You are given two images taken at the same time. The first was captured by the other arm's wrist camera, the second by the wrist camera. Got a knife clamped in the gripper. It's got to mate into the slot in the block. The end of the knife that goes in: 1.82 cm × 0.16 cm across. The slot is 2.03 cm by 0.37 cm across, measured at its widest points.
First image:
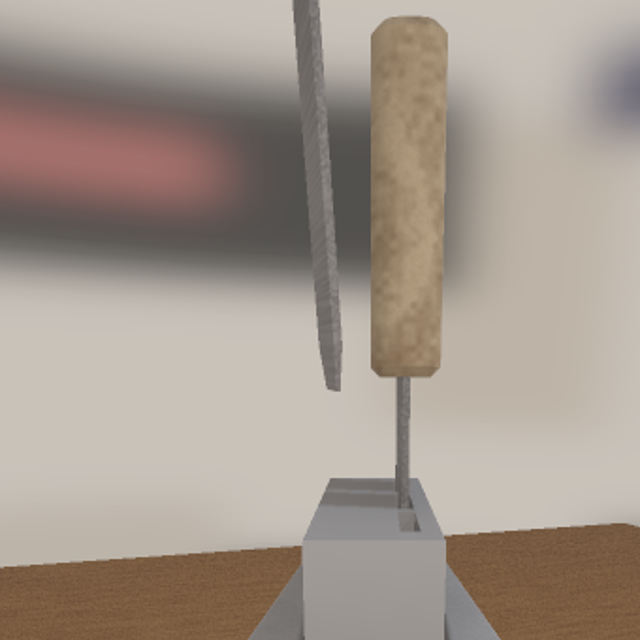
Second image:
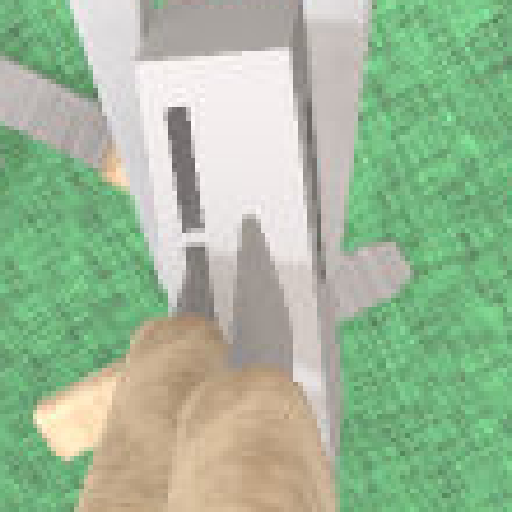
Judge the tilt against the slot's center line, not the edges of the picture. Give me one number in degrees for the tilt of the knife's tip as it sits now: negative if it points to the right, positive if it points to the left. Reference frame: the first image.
-3.3°

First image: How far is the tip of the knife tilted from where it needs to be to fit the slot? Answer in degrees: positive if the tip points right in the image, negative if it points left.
+3.3°

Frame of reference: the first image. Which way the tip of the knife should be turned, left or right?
It should be turned to the left.

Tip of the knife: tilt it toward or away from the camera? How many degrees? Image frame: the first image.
Toward, 2.7°

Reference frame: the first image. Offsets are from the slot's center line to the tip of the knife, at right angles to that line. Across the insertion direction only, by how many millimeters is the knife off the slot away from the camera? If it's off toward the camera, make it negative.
+6.2 mm

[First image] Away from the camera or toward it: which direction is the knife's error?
Away from the camera.

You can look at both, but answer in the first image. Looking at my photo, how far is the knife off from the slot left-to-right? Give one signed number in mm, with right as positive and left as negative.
-14.3 mm

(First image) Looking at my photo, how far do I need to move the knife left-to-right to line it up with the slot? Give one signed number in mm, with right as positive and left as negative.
+14.3 mm
